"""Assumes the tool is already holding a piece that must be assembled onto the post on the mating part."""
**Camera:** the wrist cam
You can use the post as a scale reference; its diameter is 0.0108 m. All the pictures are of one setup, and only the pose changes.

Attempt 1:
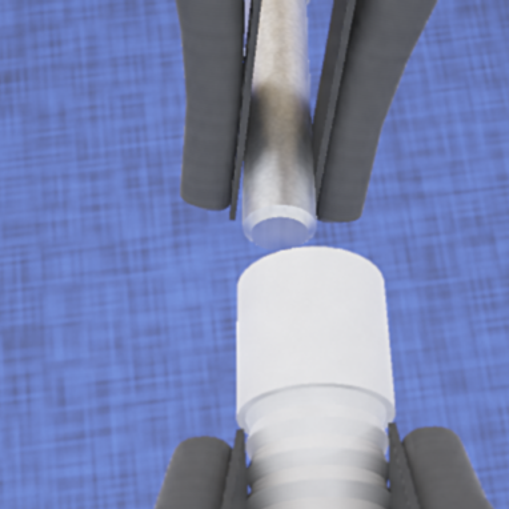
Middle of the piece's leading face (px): [310, 287]
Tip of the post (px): [279, 234]

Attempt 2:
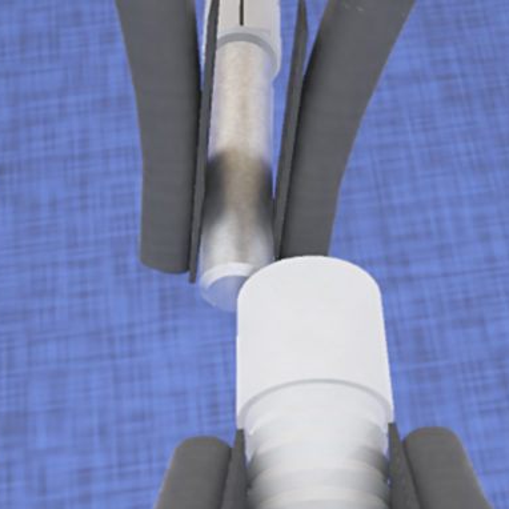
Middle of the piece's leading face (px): [309, 302]
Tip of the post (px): [236, 293]

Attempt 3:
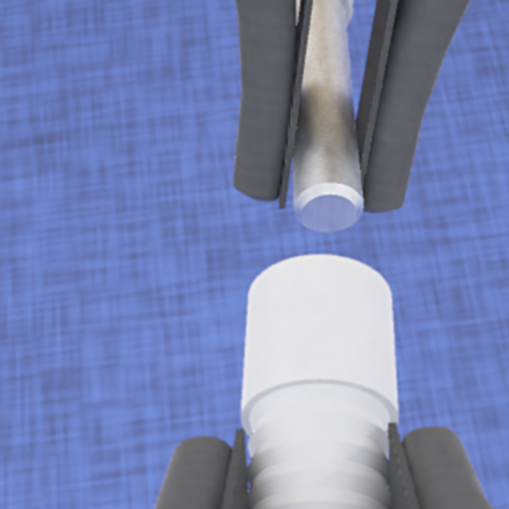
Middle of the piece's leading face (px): [319, 299]
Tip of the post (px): [329, 213]

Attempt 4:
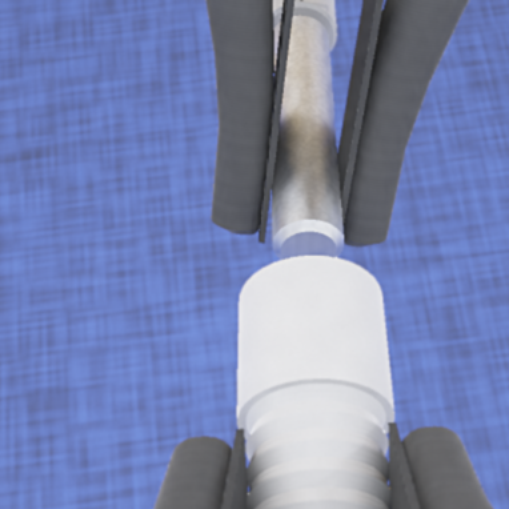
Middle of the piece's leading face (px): [310, 301]
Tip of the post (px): [308, 250]
